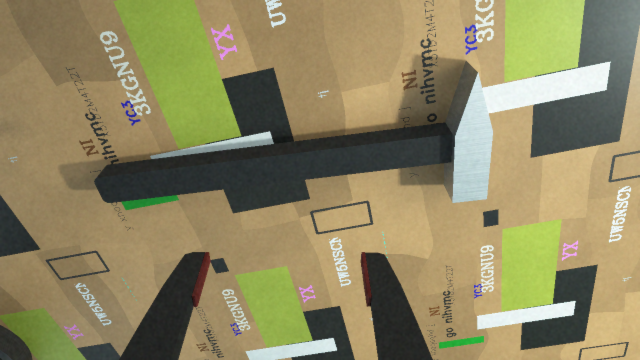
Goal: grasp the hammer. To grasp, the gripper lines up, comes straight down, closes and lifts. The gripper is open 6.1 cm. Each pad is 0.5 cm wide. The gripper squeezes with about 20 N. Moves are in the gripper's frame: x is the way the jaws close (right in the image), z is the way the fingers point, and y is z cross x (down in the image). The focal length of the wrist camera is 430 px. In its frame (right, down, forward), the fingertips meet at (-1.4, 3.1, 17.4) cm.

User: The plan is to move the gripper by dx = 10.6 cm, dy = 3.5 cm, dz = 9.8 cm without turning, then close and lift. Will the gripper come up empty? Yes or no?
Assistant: Yes

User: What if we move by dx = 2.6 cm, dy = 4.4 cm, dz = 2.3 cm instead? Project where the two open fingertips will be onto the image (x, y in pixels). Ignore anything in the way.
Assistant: (281, 290) and (401, 291)

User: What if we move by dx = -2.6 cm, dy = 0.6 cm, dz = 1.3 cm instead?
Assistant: (157, 246) and (297, 246)

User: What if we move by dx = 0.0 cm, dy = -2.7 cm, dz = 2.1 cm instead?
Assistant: (212, 172) and (360, 173)

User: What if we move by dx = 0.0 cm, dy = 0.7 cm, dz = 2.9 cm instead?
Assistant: (224, 224) and (354, 225)
